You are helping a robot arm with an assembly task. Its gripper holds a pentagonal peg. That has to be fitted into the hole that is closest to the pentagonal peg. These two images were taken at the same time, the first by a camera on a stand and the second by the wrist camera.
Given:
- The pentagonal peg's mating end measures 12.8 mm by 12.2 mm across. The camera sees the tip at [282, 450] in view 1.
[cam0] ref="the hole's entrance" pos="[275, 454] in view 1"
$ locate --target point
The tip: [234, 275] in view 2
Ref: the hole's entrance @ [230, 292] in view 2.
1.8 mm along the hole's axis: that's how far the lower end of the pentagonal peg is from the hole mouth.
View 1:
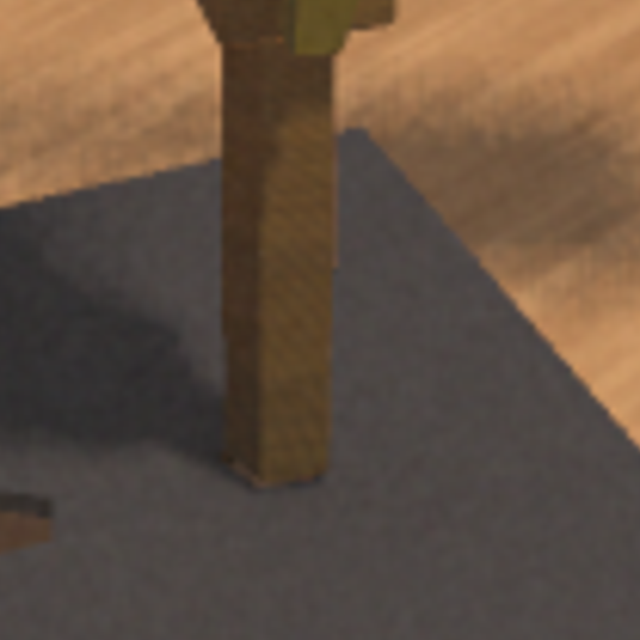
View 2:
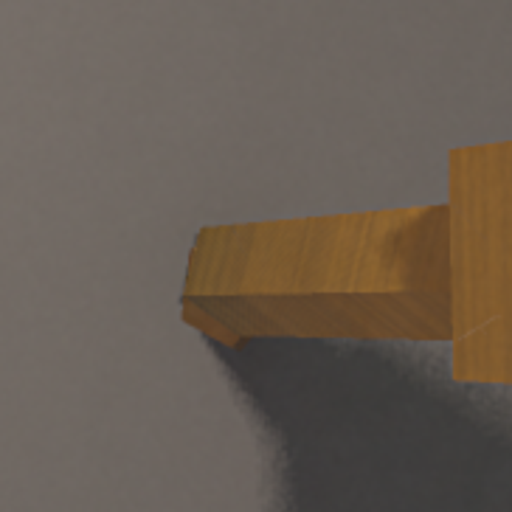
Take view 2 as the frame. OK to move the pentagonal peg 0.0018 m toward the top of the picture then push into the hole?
Not yet. That move goes the wrong way. Turn the pentagonal peg 7.8 degrees anticlockwise, as seen from its back end. Shift the pentagonal peg 0.0018 m toward the bottom of the picture. Then slide it straight in.
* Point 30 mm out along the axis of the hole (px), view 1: [276, 237]
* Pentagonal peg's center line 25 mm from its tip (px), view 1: [283, 269]
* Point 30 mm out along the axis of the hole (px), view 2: [361, 289]
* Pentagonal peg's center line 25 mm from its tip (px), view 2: [342, 271]
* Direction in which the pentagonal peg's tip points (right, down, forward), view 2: [-0.51, -0.07, 0.86]
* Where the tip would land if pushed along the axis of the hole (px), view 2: [227, 275]
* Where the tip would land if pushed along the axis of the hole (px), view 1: [282, 463]

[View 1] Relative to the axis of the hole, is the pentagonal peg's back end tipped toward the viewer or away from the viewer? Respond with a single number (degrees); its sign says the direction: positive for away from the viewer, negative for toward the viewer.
0.0
